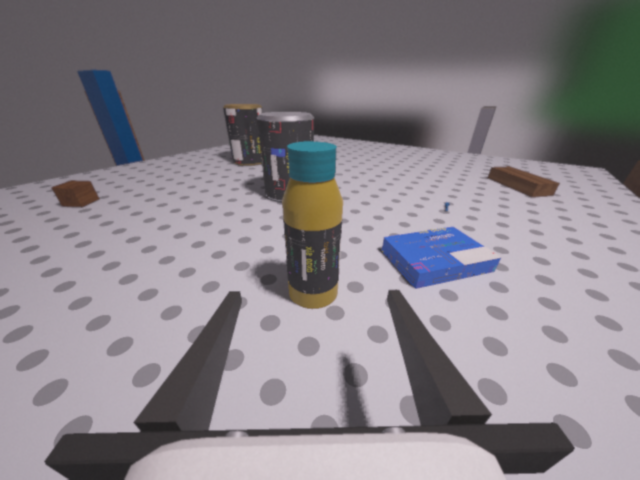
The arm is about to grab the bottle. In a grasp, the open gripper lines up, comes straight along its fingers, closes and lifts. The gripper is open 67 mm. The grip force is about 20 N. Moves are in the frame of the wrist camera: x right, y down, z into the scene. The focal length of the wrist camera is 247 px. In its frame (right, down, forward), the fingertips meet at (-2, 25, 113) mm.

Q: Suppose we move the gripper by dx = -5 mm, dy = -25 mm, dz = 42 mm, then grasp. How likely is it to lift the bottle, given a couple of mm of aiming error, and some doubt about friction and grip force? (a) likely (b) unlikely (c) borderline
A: b
